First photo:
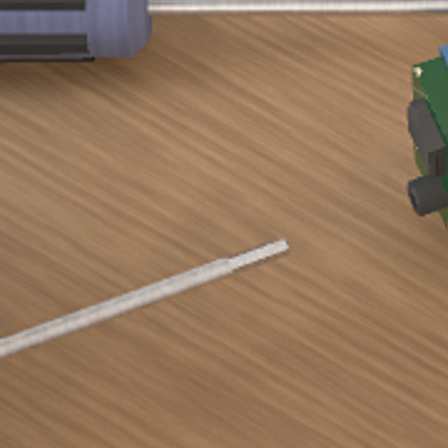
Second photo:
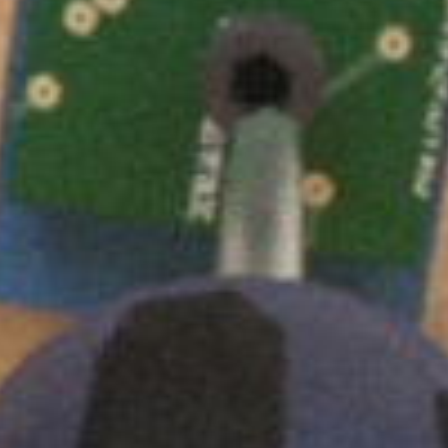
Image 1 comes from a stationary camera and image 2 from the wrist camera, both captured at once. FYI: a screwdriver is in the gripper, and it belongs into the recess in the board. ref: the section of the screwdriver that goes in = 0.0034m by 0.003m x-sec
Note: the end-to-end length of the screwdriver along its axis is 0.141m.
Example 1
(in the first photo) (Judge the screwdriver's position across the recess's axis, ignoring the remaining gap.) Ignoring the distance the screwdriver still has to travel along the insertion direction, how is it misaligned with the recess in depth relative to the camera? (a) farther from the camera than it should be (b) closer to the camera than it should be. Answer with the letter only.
b
